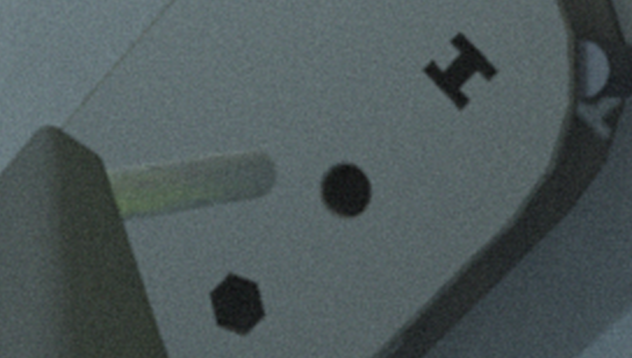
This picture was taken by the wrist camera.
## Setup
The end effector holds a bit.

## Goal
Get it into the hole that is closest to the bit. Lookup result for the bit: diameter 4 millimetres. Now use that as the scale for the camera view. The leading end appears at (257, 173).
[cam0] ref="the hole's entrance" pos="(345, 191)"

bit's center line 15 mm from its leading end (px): (150, 190)
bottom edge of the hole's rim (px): (348, 217)
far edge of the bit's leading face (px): (237, 175)
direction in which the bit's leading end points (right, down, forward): [0.63, 0.01, 0.77]
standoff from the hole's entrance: 2.14 cm
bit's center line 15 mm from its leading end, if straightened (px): (166, 180)
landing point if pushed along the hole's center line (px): (366, 164)
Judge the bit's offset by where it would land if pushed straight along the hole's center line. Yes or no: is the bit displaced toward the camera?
Yes
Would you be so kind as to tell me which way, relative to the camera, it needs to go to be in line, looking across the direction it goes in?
Away from the camera
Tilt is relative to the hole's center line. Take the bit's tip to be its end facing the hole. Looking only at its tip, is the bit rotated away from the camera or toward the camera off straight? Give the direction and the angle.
Toward the camera, 6°
